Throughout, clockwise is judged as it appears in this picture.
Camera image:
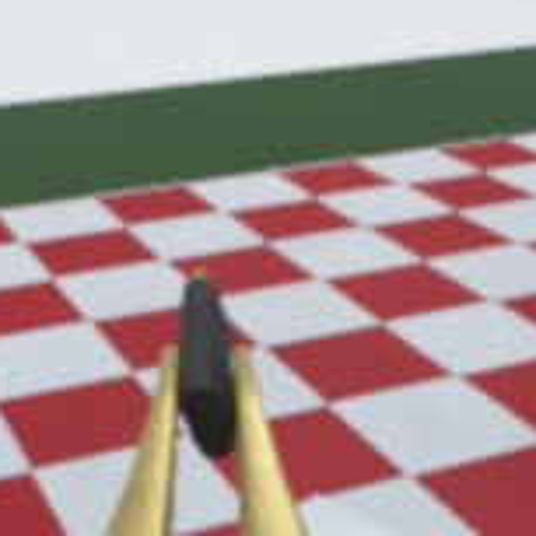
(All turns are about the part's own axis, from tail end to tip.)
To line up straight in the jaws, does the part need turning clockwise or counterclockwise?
clockwise
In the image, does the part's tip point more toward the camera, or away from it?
away
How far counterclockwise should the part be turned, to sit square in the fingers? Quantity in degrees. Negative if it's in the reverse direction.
-23
